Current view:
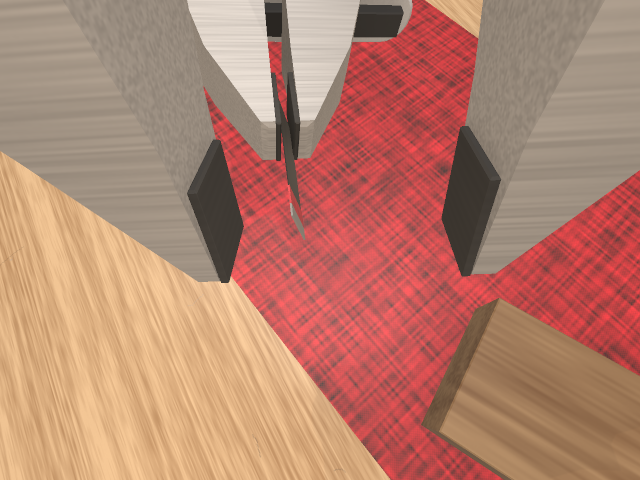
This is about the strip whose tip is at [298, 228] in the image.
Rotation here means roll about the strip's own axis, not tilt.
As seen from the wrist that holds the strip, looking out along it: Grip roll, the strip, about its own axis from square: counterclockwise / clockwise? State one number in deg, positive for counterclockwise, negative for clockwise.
-16
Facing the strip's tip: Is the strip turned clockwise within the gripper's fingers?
No
